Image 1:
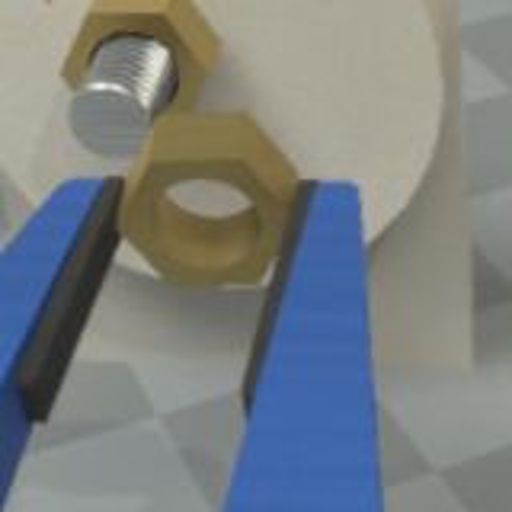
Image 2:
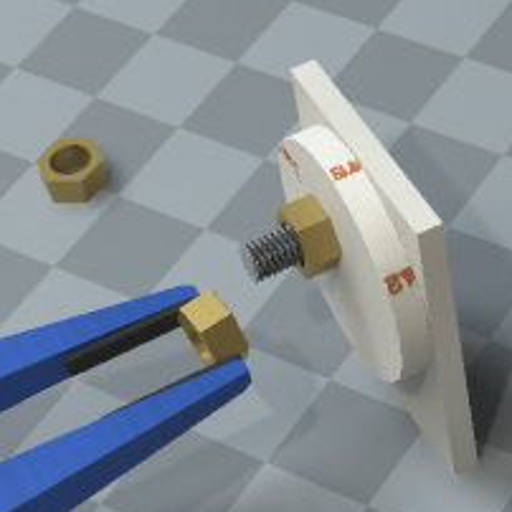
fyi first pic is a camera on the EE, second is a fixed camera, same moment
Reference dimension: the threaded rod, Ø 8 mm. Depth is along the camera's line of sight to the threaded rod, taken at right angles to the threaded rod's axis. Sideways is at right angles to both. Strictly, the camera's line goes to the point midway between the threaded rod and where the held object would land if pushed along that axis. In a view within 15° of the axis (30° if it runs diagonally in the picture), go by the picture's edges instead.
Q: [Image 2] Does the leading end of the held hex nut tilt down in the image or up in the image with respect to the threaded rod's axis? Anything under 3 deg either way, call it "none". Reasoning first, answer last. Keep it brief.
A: Leading end at (229, 323)
10 mm back along its center line: (183, 353)
If it were straight, that would be at (179, 346)
The difference has a component of 8.0 px down in the image
At about 5.68 px/mm, that's 8.0 / 5.68 = 1.4 mm
Its tail end leans asin(1.4 / 10) = 8° that way, so its leading end points up in the image
So: up
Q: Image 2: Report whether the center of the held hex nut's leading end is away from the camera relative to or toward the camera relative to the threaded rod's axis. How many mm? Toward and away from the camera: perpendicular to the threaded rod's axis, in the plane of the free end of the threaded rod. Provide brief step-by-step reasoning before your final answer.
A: Image 2: leading end at (229, 323), threaded rod at (247, 264)
Image 1: leading end at (211, 174), threaded rod at (108, 123)
Let g be the gap along the axis, d the offset away from image 2's camera, and s the offset downward in image 2
s ≈ 8.2 mm
In image 2 it looks 7.1 mm out along the axis: 0.98 g + 0.2 d = 7.1
In image 1 it looks -0.2 mm out along the axis: 0.56 g + 0.81 d + 0.16 s = -0.2
Solving: g = 8.9 mm, d = -8.0 mm
So: toward, 8.0 mm
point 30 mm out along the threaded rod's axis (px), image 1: (9, 321)
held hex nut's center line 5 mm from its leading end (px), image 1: (206, 210)
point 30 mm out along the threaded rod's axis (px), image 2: (98, 331)
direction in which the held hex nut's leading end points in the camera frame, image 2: [0.83, -0.49, 0.28]
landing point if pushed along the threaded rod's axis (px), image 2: (274, 302)
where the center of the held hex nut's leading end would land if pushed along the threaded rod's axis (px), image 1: (232, 121)
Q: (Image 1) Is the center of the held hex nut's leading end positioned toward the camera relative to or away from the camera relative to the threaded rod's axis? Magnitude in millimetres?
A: toward, 5.7 mm
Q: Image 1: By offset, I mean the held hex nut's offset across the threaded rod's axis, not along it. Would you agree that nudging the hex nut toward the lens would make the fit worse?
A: Yes
